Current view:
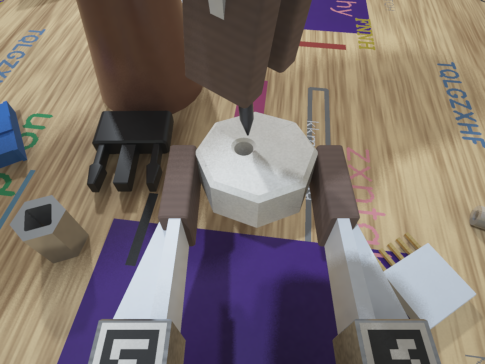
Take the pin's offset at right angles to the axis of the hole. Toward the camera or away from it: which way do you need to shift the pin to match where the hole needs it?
Toward
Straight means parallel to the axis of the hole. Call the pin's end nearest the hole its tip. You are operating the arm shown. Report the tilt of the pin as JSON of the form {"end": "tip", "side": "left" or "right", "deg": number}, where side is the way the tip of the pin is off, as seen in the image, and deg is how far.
{"end": "tip", "side": "right", "deg": 4}
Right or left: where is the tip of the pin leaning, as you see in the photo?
right
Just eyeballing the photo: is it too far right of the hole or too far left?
It's too far right.
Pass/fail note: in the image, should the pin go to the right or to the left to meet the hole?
To the left
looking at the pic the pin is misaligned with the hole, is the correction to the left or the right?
to the left
